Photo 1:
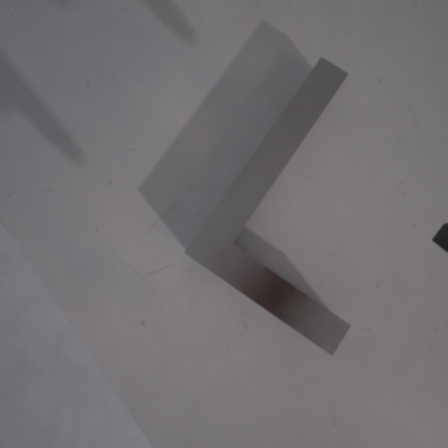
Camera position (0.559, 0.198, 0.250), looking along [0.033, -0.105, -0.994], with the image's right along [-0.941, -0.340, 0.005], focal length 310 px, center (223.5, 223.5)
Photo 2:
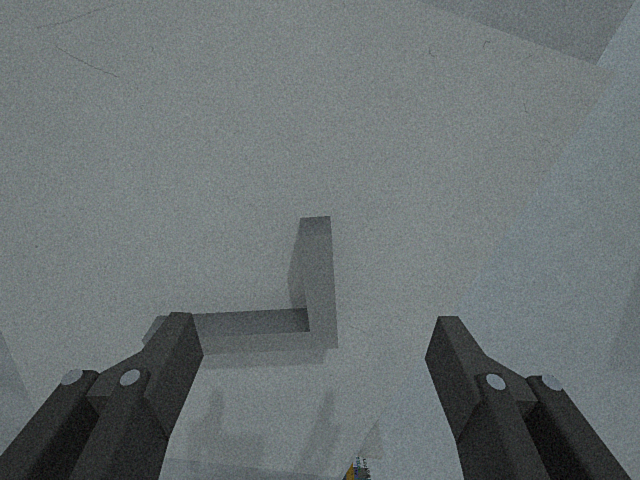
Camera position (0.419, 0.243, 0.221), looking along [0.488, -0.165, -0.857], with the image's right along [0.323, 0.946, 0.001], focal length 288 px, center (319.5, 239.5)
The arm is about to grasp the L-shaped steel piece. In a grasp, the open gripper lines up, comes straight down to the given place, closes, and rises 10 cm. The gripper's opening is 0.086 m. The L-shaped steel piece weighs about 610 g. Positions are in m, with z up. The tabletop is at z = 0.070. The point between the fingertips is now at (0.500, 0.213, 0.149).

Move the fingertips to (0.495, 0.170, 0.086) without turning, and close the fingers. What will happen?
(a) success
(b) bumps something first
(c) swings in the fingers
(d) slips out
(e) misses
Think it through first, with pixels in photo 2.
Open fingertips: (166, 260) and (317, 262)
Their height above the table: 0.016 m
Way in: a finger hits the L-shaped steel piece at (318, 250).
Answer: b

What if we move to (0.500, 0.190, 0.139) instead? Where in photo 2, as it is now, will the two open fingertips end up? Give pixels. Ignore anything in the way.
(155, 330) and (364, 332)

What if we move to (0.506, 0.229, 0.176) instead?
(224, 413) and (520, 416)

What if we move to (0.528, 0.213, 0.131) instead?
(244, 344) and (426, 346)

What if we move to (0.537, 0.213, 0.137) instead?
(249, 368) and (433, 370)

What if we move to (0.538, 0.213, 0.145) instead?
(247, 384) and (439, 386)

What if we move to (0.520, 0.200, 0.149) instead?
(196, 375) and (405, 377)

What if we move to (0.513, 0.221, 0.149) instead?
(233, 354) and (454, 357)

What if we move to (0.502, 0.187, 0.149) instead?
(141, 355) and (363, 358)
